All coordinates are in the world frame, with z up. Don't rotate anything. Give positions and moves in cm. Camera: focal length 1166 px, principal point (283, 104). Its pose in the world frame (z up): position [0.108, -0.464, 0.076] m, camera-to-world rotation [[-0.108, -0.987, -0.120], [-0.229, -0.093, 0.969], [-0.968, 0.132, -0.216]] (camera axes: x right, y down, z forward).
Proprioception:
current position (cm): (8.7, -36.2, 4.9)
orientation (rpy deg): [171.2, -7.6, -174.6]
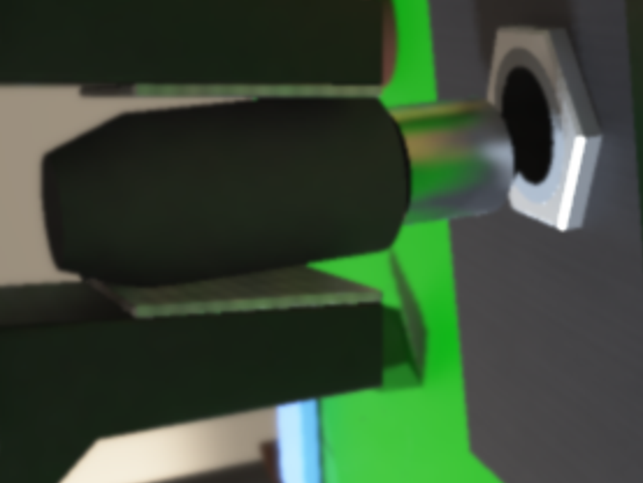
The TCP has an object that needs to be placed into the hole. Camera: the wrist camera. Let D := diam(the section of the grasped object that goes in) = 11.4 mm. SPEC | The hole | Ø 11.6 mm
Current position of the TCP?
(8.7, -36.2, 4.9)
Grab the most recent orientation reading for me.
[171.2, -7.6, -174.6]
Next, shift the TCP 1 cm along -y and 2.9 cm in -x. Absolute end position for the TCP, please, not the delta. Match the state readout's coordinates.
(5.8, -37.2, 4.9)
